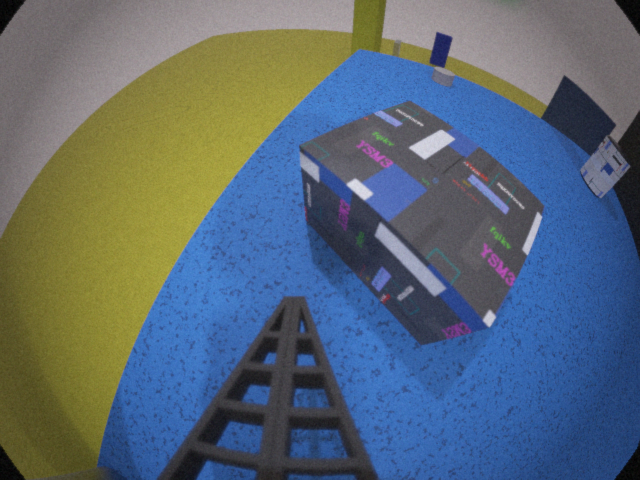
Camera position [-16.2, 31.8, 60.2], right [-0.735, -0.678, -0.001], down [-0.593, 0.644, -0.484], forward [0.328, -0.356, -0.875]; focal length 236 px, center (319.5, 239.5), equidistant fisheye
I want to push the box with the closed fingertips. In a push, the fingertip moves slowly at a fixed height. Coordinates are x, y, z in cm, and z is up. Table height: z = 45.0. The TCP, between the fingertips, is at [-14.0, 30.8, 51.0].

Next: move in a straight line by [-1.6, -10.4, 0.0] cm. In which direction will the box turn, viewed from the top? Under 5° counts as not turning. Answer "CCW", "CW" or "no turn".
no turn

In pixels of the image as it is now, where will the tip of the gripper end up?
[443, 184]
